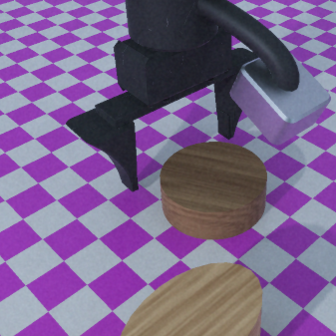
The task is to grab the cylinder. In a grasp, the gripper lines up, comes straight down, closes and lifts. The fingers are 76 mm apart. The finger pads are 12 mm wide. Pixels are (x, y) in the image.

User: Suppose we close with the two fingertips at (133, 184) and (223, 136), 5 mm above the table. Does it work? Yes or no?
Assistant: No
